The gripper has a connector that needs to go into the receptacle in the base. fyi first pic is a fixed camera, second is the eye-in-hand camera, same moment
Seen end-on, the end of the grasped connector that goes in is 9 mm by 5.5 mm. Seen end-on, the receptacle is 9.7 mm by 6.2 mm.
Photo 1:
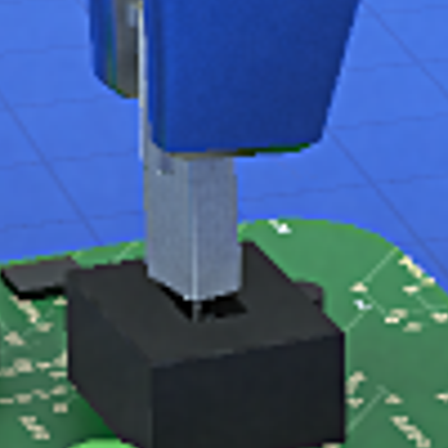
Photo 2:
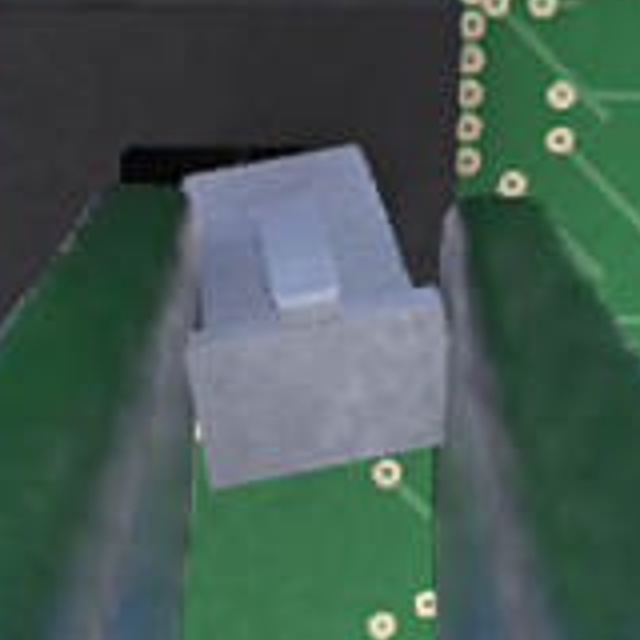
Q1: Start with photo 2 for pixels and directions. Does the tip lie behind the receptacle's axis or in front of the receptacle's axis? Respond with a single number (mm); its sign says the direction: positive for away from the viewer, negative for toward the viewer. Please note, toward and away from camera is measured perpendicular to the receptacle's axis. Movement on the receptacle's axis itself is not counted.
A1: 0.6
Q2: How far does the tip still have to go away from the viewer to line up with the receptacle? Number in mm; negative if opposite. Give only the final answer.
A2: -0.6
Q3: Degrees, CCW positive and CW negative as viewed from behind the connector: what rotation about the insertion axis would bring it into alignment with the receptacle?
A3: -11.4°
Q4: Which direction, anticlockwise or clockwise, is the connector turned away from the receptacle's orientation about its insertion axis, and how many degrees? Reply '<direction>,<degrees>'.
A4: anticlockwise,11.4
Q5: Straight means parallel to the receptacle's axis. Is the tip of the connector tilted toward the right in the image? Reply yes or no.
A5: no
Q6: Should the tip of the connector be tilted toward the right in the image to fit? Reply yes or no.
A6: yes
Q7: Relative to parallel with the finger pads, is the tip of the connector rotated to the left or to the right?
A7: left
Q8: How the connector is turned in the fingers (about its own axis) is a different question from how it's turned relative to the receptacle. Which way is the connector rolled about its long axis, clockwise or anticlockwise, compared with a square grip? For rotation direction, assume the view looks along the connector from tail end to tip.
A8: anticlockwise
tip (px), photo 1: x=193, y=283
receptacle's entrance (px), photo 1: x=203, y=298
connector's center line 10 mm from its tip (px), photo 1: x=189, y=189
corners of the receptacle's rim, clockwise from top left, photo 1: x=155, y=284, x=214, y=274, x=251, y=312, x=191, y=323
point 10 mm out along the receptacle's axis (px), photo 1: x=201, y=204
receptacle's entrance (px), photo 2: x=217, y=206
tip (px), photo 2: x=279, y=212
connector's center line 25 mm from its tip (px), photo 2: x=319, y=370
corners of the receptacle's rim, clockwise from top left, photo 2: x=120, y=144, x=317, y=147, x=313, y=268, x=117, y=266
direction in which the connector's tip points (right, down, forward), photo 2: [-0.11, -0.15, 0.98]
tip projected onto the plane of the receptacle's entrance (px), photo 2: x=279, y=211
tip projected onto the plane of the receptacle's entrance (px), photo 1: x=193, y=286
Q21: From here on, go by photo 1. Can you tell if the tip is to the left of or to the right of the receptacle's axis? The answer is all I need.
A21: left
